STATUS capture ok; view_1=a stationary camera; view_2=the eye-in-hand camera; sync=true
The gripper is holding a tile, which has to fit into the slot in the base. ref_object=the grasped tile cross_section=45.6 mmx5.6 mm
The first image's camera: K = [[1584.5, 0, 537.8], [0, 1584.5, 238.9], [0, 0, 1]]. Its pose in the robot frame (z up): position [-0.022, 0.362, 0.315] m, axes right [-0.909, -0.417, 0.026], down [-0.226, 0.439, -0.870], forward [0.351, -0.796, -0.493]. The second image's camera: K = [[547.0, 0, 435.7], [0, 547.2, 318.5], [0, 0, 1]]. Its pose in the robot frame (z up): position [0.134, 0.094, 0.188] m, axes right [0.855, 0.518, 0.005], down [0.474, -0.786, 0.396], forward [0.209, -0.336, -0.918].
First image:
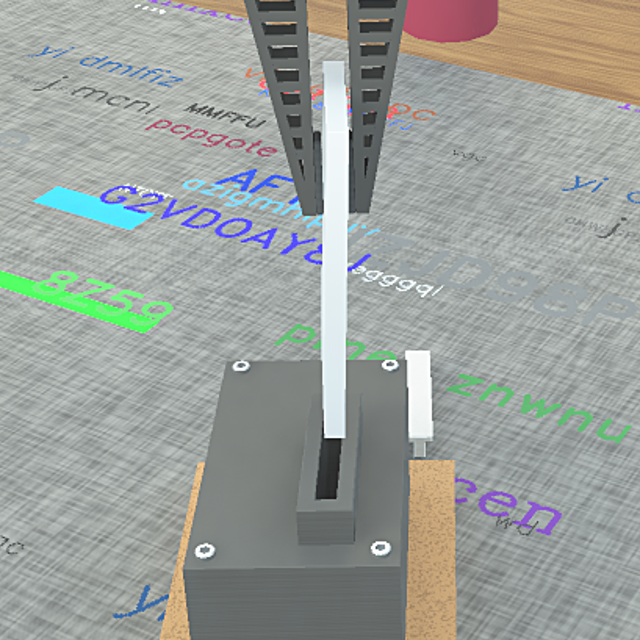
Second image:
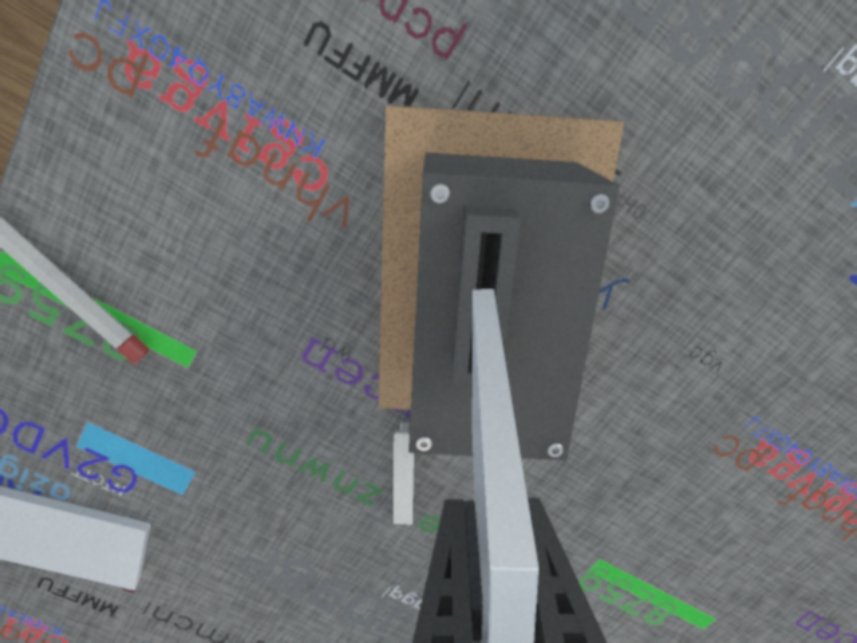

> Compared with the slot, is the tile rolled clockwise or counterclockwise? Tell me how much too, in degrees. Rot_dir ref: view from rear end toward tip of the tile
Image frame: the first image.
Counterclockwise, 5°

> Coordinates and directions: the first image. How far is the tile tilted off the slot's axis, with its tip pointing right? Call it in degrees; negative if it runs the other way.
-3

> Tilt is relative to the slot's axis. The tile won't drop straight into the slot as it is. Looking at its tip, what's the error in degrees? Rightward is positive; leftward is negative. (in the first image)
-3°

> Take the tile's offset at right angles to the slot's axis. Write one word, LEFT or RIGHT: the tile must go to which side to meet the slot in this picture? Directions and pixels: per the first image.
LEFT

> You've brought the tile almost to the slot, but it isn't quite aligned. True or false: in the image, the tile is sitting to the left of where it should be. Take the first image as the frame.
False

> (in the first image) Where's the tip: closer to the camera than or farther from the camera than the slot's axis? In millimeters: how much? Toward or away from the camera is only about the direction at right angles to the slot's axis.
Farther, 13.0 mm

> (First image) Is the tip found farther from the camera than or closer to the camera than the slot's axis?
Farther

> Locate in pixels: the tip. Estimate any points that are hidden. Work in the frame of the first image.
[332, 391]

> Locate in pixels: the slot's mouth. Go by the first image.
[330, 448]

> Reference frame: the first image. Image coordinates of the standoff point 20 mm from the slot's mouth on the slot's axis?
[328, 391]

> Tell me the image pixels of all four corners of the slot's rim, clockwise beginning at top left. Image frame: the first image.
[325, 402], [345, 401], [336, 498], [314, 499]

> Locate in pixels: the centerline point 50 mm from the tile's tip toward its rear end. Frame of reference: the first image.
[334, 243]

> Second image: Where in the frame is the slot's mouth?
[483, 307]

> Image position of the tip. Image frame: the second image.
[482, 362]

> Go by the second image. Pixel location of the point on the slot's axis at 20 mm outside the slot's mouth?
[490, 335]

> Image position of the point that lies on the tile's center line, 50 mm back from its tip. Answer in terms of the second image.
[490, 474]

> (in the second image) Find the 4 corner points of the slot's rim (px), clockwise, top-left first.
[481, 232], [502, 233], [486, 374], [467, 373]

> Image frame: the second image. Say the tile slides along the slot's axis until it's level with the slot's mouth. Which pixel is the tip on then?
[479, 346]

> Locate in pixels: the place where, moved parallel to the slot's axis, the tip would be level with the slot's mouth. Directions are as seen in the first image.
[334, 421]

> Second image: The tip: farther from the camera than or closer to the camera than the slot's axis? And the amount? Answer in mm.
Farther, 12.5 mm
